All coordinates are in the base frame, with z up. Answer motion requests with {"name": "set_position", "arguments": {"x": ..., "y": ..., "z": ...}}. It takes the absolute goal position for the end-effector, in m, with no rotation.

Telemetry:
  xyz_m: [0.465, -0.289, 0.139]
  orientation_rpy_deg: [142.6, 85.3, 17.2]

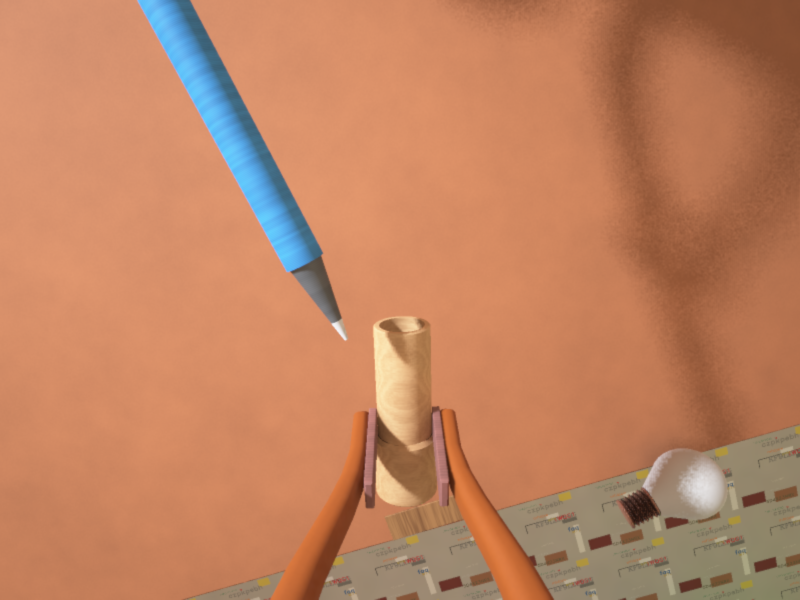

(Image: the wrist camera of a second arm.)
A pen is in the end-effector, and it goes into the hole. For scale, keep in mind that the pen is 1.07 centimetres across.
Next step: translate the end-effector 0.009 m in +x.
{"name": "set_position", "arguments": {"x": 0.474, "y": -0.289, "z": 0.139}}
